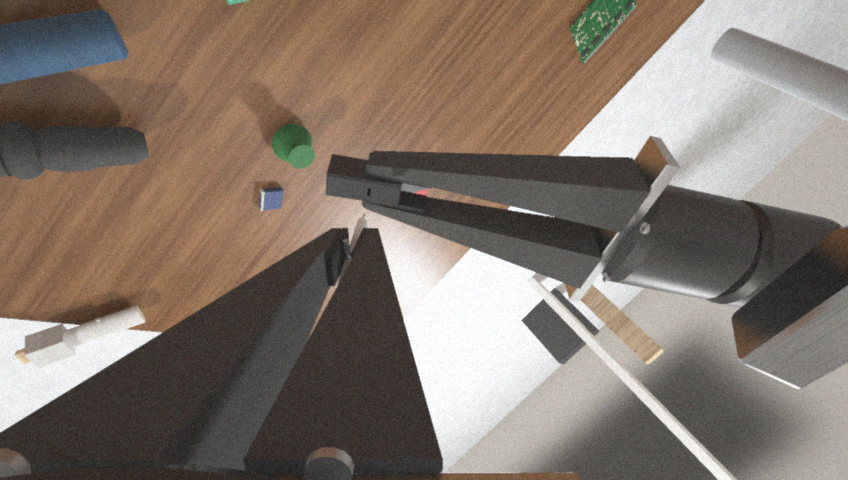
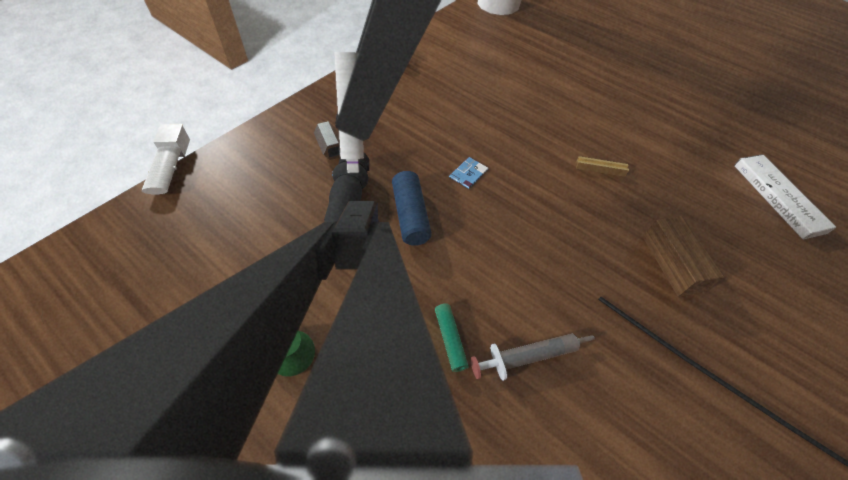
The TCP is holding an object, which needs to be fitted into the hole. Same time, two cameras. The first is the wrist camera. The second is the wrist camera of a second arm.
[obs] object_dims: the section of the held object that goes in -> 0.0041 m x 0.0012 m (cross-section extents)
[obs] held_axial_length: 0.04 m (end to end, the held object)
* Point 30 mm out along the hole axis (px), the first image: [361, 239]

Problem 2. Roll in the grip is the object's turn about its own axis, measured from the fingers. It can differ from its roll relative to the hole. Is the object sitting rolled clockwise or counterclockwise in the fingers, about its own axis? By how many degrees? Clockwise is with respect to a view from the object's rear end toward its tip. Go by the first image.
0°
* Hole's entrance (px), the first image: [368, 192]
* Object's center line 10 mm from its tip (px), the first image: [360, 233]
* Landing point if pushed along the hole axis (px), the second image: [356, 215]
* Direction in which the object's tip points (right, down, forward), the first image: [0.09, -0.69, 0.72]

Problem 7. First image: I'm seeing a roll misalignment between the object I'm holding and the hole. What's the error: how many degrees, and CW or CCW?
11° CCW
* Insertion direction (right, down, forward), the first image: [0.00, -0.70, 0.71]
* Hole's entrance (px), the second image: [356, 215]
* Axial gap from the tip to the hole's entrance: 16.8 mm
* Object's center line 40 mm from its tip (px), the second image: [347, 53]
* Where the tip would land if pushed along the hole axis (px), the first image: [369, 192]
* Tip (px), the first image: [365, 217]
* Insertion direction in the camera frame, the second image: [0.00, 0.92, 0.40]
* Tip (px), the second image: [353, 172]

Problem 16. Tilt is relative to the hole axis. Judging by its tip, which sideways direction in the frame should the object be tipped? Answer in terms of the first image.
Left
